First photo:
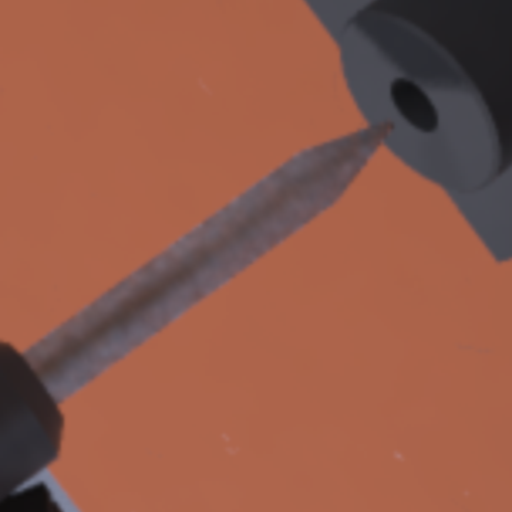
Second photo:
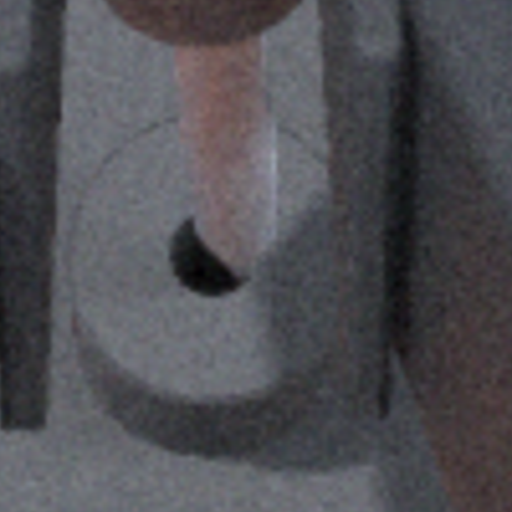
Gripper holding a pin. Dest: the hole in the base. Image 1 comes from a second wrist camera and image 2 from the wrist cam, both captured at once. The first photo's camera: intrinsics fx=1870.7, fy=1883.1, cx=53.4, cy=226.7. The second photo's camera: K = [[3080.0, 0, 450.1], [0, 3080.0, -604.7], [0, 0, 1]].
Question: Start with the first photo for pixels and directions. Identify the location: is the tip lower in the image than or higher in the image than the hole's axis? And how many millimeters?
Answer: 0 mm
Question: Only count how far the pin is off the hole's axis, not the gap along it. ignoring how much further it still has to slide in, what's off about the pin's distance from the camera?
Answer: it's too close
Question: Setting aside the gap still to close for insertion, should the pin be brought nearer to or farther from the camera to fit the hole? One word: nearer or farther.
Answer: farther
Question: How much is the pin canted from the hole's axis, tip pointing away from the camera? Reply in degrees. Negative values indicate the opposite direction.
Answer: -10
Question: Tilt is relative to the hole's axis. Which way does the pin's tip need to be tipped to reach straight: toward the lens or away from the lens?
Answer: Away from the lens, by 10°.
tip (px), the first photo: (391, 123)
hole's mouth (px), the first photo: (414, 105)
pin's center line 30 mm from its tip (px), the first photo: (81, 348)
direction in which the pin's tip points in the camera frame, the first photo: [0.81, -0.57, 0.14]
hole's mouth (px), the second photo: (213, 252)
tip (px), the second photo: (243, 273)
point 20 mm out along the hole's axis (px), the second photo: (214, 146)
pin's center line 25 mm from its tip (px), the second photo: (219, 58)
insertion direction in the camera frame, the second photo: [-0.07, 0.52, 0.85]
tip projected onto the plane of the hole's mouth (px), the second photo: (243, 293)
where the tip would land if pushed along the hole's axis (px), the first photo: (428, 93)
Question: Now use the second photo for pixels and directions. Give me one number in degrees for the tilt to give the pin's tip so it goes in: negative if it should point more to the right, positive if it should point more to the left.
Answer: +4°
